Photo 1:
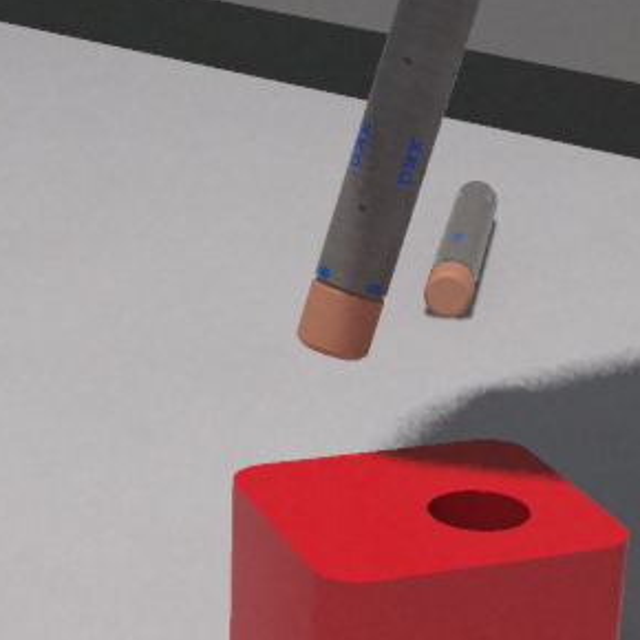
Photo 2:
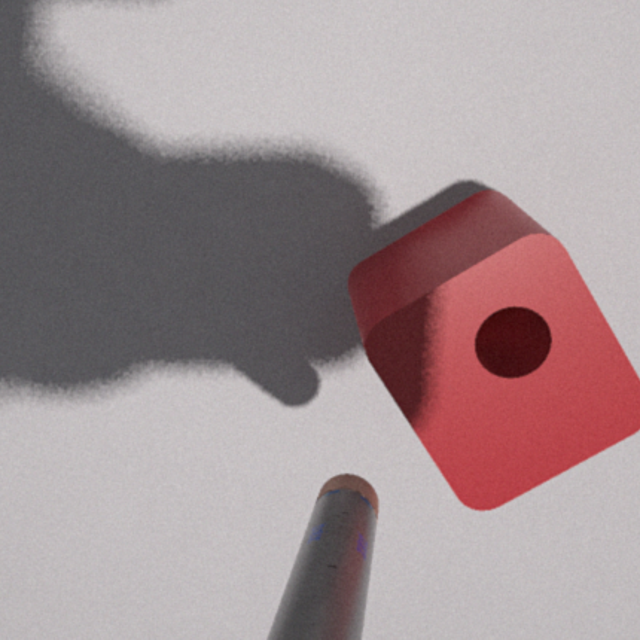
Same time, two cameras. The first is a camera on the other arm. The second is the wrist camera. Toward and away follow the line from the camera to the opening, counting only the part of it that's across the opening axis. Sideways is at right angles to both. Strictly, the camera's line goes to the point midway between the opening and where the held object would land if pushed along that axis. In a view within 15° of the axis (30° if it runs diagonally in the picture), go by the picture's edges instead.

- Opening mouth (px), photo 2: (513, 342)
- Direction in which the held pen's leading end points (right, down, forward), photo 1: [-0.32, 0.92, 0.23]
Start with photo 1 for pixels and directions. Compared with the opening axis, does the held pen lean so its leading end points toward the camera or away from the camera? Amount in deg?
Toward, 8°
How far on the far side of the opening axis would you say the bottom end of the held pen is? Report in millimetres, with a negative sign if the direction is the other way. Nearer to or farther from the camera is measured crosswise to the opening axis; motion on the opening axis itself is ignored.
+33
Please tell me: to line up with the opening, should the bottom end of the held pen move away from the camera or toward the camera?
Toward
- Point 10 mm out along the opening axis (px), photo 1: (483, 440)
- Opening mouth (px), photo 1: (479, 510)
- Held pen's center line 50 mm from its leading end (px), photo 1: (434, 15)
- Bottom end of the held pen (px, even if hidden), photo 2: (348, 502)
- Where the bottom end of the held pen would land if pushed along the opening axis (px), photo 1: (327, 414)
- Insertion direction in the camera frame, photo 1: [-0.08, 0.92, 0.39]
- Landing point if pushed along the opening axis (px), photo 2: (343, 473)
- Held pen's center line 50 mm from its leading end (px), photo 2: (317, 629)
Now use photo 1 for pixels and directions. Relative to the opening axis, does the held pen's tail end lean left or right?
Right
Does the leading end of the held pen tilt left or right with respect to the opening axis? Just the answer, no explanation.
Left
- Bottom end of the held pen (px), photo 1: (330, 350)
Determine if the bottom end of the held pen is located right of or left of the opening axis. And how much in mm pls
Left, 22 mm
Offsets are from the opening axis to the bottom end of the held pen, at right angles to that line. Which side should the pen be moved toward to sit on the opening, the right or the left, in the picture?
right
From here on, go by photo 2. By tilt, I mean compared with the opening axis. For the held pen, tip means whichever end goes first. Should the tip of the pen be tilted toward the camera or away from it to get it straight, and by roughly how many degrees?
Toward the camera, 16°
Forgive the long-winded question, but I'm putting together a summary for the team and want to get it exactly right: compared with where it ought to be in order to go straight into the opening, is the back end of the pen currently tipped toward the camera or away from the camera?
Toward
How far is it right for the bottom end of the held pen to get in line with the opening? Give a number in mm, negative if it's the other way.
+37
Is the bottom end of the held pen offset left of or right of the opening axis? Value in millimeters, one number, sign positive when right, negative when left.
-37
